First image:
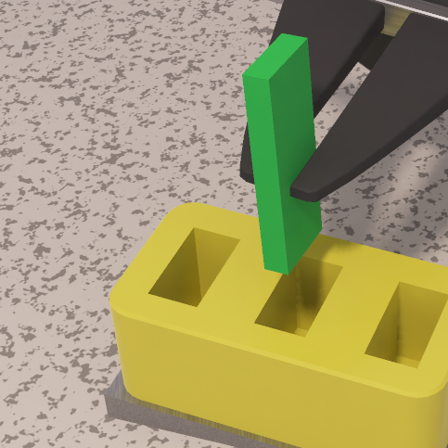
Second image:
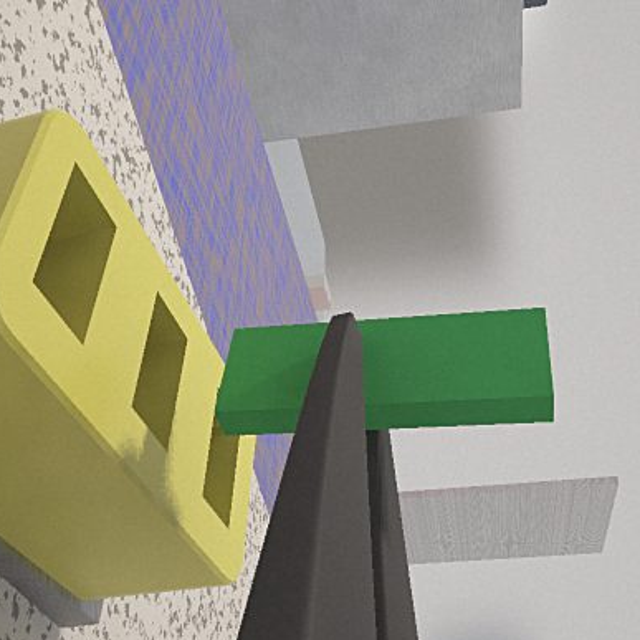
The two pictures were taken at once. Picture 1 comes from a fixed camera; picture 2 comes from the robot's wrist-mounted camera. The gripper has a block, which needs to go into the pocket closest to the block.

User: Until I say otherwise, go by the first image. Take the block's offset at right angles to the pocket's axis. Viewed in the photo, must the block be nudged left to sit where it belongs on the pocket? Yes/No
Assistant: No
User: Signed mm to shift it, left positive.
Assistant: -1 mm
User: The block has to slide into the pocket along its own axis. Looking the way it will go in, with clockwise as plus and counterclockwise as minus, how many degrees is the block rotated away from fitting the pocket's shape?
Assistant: +3°
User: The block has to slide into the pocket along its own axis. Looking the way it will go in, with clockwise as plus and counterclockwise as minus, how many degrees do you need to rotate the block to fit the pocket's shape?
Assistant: -3°
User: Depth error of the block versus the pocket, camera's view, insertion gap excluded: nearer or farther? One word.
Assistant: farther
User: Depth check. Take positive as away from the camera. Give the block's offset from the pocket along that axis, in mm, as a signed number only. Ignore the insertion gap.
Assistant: +4
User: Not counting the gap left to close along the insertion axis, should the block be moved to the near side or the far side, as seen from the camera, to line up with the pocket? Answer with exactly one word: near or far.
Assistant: near
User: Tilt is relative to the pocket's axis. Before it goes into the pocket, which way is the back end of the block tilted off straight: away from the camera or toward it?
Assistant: The back end is tilted 5° away from the camera.
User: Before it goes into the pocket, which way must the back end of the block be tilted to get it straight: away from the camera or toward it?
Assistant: The back end must be tilted 5° toward the camera.
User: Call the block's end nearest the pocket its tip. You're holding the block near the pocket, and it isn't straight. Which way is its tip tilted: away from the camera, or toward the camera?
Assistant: toward
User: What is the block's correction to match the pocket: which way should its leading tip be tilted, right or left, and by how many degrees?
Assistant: Left, 3 degrees
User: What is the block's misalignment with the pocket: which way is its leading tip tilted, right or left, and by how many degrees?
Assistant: Right, 3 degrees
